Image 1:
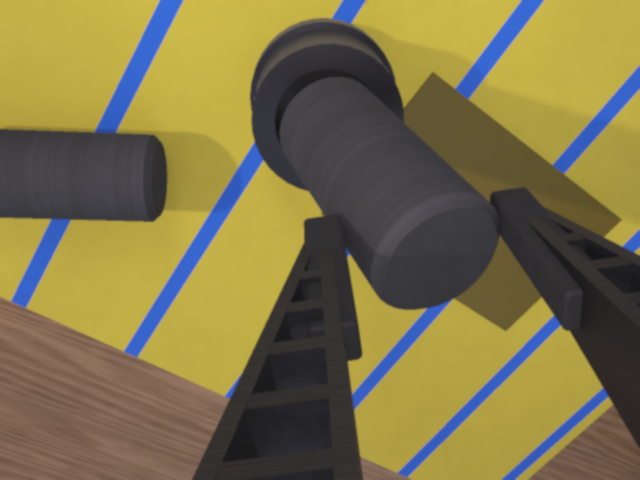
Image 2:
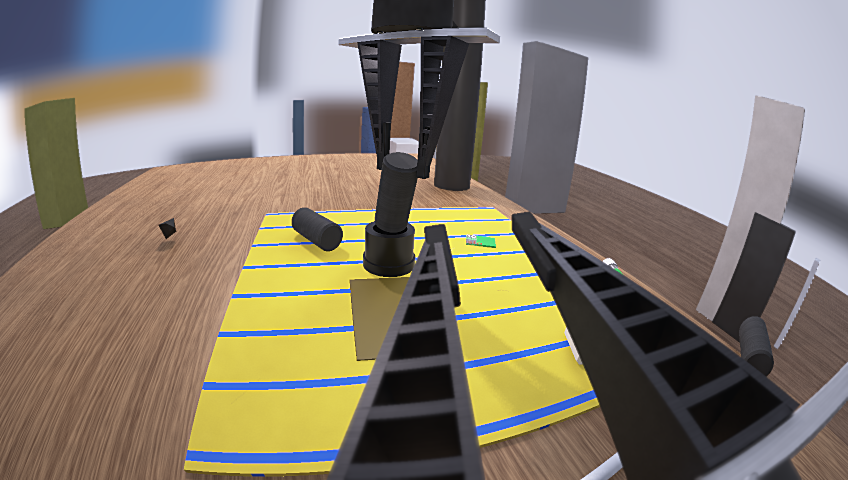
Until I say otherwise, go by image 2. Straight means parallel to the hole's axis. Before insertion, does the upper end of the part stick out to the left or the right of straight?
right

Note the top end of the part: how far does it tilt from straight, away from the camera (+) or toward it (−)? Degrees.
-19°

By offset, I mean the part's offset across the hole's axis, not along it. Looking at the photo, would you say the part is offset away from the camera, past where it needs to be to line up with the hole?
Yes

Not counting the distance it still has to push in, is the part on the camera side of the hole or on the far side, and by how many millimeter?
On the far side, 0.9 mm.
